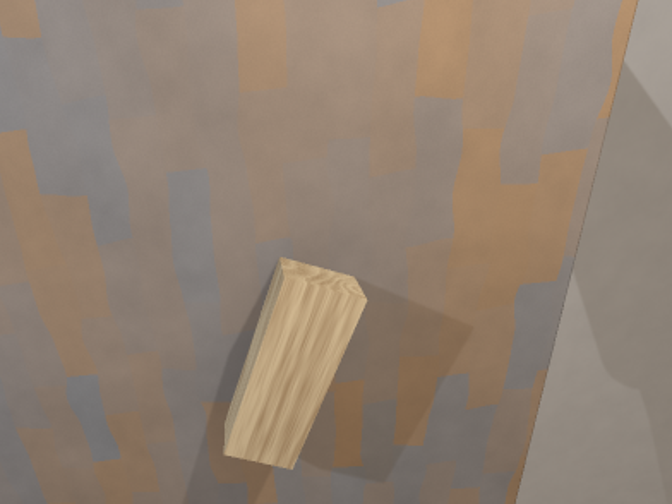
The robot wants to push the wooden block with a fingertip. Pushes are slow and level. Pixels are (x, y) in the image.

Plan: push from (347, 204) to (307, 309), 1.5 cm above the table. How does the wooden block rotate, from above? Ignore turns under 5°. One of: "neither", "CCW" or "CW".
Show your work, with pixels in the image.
In the image, it goes mostly down.
The center of mass is at (286, 369).
The push's line passes through the center of mass.
Pushing down, through the center of mass, slides it with almost no turn.
Answer: neither
